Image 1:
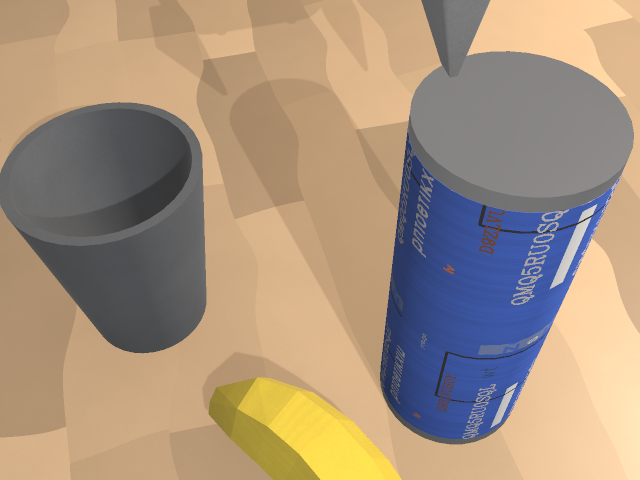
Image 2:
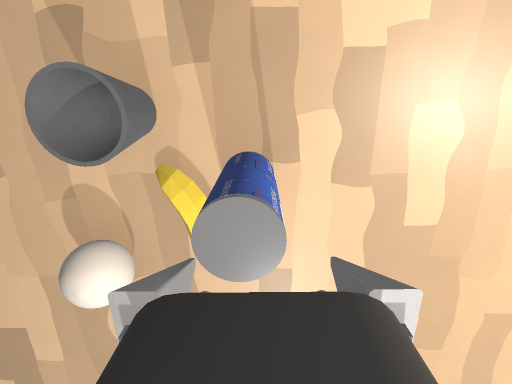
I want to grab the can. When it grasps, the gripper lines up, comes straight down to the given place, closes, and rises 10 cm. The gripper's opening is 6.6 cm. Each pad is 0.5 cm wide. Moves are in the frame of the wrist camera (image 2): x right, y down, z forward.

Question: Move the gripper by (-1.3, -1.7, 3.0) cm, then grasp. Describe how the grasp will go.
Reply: It's held firmly, and lifts cleanly.

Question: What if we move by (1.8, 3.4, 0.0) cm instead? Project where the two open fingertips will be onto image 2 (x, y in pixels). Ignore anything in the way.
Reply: (233, 330) and (368, 330)

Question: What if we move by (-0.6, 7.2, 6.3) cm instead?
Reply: (206, 339) and (297, 339)

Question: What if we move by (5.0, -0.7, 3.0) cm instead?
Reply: (288, 236) and (399, 235)

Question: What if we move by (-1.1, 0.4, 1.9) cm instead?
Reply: (183, 261) and (301, 259)
